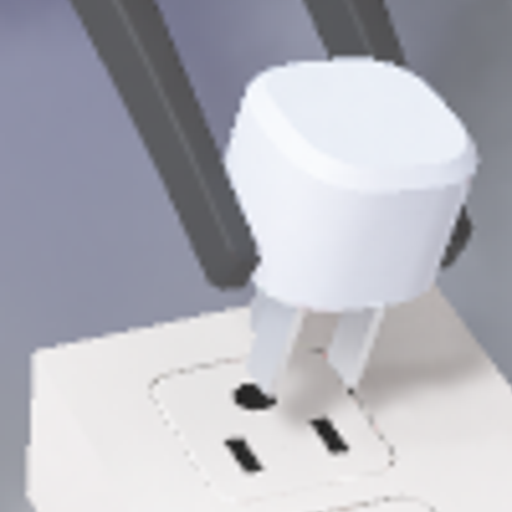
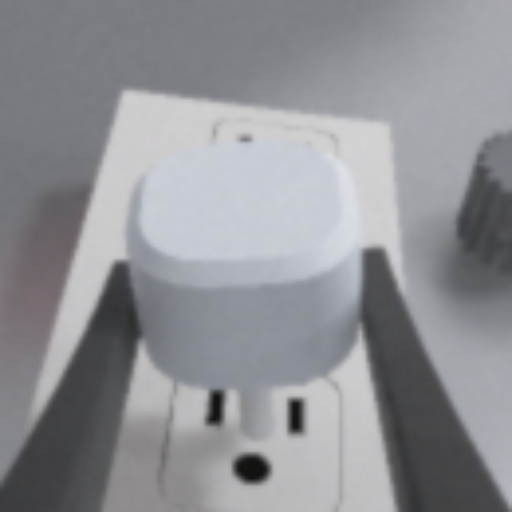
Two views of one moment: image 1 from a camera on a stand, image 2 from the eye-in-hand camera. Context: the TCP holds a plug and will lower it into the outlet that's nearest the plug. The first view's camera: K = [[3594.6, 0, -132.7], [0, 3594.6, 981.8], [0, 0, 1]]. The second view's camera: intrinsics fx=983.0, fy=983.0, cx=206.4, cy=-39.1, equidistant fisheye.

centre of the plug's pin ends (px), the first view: [282, 355]
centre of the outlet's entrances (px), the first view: [271, 422]
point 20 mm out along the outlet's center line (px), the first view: [285, 304]
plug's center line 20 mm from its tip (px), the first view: [325, 232]
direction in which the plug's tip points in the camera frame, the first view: [-0.20, 0.67, 0.71]
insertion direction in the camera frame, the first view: [-0.01, 0.67, 0.74]
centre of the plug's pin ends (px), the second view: [257, 400]
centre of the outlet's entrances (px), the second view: [254, 437]
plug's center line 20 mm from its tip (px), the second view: [249, 304]
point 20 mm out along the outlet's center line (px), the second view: [272, 357]
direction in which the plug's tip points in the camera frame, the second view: [0.09, 0.91, 0.41]
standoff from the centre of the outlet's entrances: 10.8 mm
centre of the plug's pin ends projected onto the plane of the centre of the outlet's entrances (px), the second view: [248, 440]
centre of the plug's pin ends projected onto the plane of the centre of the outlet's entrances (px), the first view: [275, 418]
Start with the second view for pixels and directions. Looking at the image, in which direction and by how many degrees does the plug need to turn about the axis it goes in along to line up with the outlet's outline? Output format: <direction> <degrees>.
clockwise 4
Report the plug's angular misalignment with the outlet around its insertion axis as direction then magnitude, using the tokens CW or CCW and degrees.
CCW 4
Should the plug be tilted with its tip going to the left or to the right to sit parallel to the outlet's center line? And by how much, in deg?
11° left
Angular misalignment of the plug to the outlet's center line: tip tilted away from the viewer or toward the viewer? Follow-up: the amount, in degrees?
1° toward
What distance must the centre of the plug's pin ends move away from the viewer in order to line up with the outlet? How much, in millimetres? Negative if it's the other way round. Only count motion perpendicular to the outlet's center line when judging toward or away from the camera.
0.8
